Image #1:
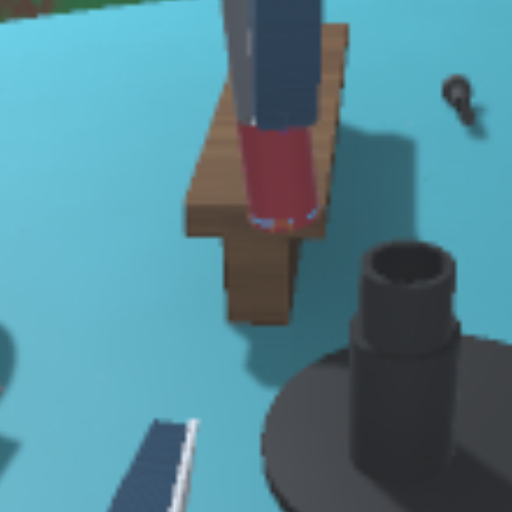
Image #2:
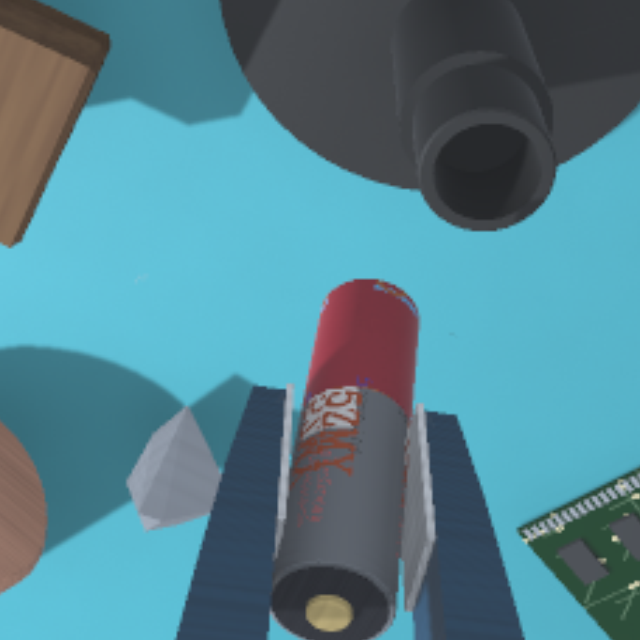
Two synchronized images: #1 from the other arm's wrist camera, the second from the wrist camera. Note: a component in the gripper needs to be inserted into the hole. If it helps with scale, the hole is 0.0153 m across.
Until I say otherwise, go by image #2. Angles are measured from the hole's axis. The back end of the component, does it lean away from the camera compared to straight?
Yes
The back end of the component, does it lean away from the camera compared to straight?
Yes
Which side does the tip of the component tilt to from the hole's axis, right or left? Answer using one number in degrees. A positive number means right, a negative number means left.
6
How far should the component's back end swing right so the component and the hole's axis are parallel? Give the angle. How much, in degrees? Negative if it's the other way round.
6
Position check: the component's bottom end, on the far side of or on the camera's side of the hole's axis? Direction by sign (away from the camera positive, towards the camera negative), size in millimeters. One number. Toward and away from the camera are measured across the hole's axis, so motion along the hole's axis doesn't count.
17
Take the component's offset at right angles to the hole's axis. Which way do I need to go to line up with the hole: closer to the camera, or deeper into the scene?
Closer to the camera.
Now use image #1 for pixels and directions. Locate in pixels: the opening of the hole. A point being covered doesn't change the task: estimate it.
(408, 262)
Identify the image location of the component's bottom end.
(285, 217)
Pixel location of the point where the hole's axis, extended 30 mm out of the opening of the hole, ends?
(413, 126)
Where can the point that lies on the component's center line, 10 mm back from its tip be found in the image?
(279, 172)
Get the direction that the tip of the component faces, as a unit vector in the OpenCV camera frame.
[0.08, 0.88, 0.47]
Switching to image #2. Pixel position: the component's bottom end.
(370, 316)
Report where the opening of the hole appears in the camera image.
(487, 173)
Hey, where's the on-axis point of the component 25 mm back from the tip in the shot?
(352, 441)
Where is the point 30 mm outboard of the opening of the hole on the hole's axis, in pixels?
(514, 292)
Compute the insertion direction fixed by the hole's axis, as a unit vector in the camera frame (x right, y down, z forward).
[0.00, -0.51, 0.86]
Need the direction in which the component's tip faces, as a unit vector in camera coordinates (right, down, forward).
[0.10, -0.56, 0.82]
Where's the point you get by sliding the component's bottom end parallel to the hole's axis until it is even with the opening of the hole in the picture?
(369, 291)
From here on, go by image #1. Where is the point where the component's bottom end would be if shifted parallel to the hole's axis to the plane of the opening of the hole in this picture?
(285, 246)
